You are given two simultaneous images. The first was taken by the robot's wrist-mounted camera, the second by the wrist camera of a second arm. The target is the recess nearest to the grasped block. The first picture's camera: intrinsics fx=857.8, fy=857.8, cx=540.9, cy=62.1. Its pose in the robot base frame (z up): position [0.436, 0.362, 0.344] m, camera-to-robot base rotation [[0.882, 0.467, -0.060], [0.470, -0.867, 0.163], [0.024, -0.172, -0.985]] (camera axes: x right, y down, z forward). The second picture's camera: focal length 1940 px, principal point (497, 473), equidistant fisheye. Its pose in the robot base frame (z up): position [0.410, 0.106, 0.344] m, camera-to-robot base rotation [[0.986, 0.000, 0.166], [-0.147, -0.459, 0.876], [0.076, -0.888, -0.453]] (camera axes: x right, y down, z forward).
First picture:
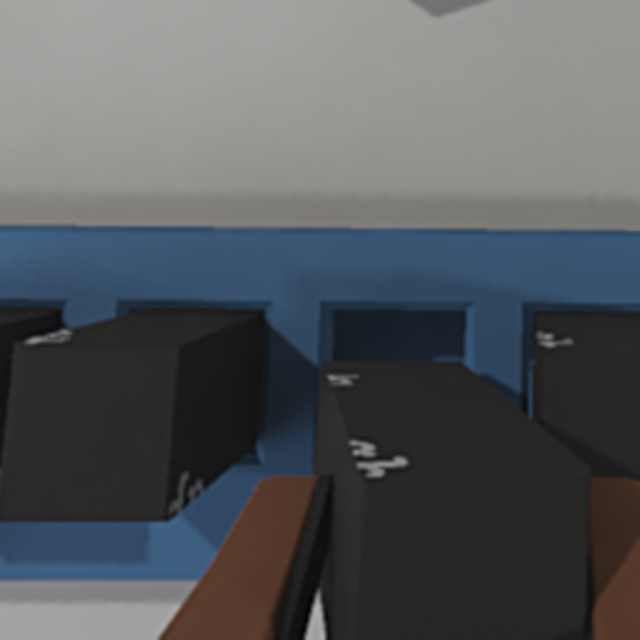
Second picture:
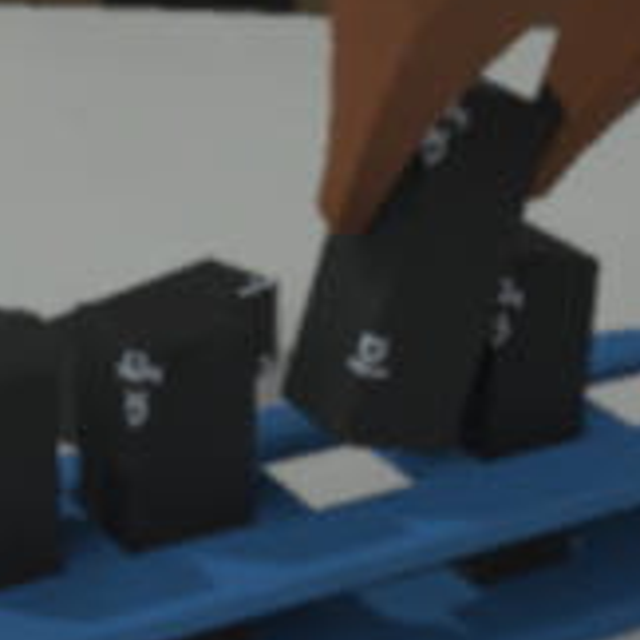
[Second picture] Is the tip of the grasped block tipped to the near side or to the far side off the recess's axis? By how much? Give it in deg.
8.6° to the near side
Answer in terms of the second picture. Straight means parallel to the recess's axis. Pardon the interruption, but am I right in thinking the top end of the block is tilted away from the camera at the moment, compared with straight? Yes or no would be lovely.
Yes
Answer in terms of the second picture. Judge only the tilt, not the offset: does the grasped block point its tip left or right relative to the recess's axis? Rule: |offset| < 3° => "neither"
Left
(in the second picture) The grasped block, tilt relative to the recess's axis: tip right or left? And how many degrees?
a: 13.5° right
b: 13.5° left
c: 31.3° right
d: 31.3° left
b
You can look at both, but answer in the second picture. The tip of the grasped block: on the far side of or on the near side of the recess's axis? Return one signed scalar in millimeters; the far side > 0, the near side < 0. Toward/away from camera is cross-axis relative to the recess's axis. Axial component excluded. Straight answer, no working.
-3.6
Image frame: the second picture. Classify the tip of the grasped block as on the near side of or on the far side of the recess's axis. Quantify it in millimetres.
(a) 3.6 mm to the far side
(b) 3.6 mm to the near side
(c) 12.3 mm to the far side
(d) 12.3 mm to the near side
b
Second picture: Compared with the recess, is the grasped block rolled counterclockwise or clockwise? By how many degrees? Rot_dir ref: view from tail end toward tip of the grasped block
2.4° clockwise
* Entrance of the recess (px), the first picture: (394, 382)
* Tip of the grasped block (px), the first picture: (387, 432)
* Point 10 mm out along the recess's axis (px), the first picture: (382, 399)
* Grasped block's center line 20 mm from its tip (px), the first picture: (413, 484)
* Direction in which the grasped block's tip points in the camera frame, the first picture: [-0.30, 0.15, 0.94]
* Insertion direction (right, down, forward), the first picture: [-0.02, 0.17, 0.98]
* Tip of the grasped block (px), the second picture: (362, 426)
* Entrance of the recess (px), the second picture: (340, 460)
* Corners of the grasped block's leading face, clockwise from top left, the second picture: (278, 396), (381, 406), (447, 456), (340, 448)
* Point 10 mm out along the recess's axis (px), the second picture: (343, 391)
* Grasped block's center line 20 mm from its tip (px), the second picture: (406, 280)
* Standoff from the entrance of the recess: 6.9 mm
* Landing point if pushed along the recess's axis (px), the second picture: (359, 473)
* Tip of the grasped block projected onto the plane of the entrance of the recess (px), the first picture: (395, 418)
